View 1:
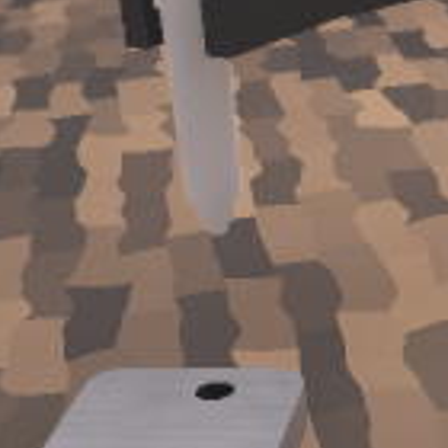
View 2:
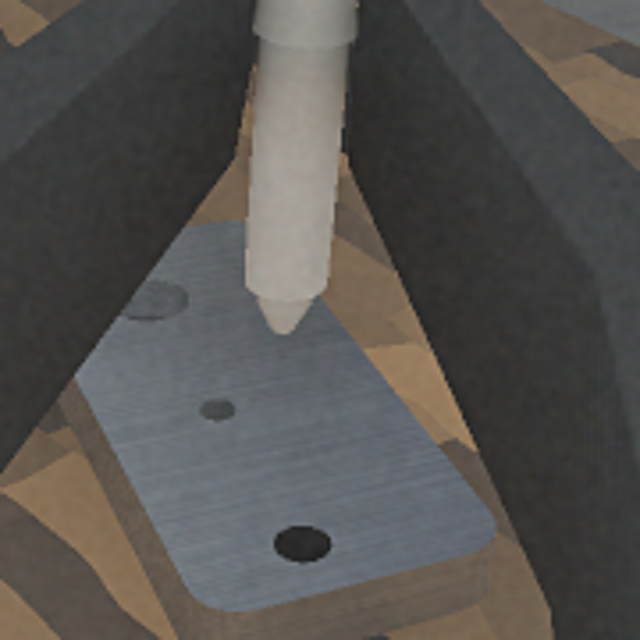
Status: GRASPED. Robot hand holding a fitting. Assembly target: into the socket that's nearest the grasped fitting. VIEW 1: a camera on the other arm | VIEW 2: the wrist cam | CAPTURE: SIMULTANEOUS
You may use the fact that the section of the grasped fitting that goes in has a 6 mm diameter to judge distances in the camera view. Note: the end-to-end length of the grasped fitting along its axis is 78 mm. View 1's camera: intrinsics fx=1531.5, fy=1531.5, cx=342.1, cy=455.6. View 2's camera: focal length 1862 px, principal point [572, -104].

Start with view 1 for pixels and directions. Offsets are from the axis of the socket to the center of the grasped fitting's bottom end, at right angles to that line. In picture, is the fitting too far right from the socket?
Yes
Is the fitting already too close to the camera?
Yes
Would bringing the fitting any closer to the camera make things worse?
Yes
